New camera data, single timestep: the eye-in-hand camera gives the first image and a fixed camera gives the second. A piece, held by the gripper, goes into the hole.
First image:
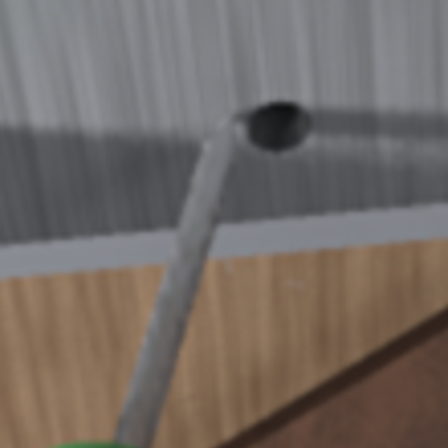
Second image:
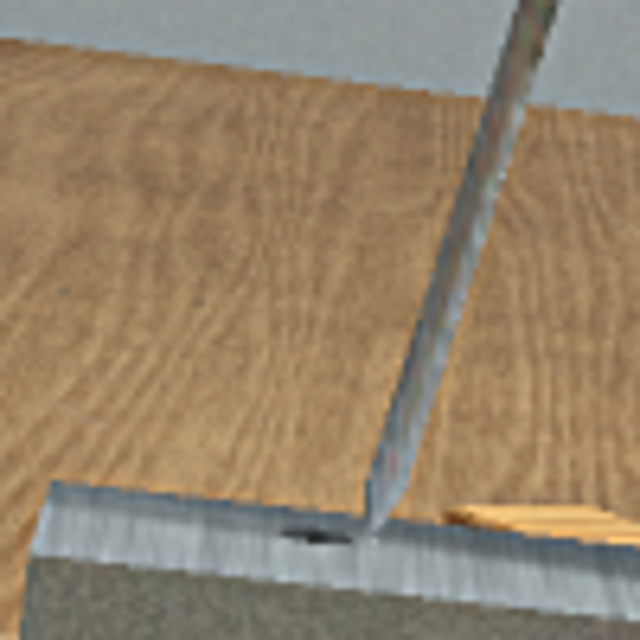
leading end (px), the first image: (230,118)
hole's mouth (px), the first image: (278,126)
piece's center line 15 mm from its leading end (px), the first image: (186,264)
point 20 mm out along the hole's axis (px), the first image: (283,338)
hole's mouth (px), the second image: (313,536)
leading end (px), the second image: (367,543)
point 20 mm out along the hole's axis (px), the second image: (357,187)
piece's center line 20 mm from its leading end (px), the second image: (473,208)
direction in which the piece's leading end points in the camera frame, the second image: [-0.31, 0.95, 0.09]
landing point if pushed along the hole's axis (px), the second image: (367,546)
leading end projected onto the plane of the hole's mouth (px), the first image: (230,116)
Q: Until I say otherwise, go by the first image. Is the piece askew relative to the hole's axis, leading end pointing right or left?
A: right
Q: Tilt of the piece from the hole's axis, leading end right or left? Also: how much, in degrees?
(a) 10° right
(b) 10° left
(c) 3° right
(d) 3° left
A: a
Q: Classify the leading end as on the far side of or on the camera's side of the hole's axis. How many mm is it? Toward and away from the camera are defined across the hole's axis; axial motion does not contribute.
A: 1 mm to the camera's side
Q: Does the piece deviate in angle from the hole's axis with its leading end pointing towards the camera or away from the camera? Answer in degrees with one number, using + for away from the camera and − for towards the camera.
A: 2
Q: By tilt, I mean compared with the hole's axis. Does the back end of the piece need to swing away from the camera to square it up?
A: Yes
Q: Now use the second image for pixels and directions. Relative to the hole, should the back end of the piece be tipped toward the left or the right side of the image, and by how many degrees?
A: Toward the left side, 10 degrees
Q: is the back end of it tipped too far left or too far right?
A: right
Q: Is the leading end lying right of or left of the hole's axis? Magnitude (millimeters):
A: 3 mm right
